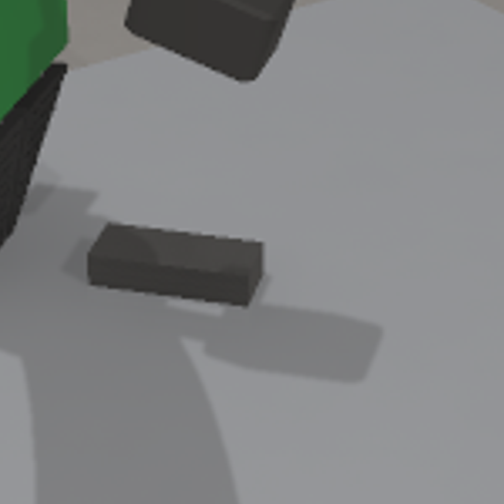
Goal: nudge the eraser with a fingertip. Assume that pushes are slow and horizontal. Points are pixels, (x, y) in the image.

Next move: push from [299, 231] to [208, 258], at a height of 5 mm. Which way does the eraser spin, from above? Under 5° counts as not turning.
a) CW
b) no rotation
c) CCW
a
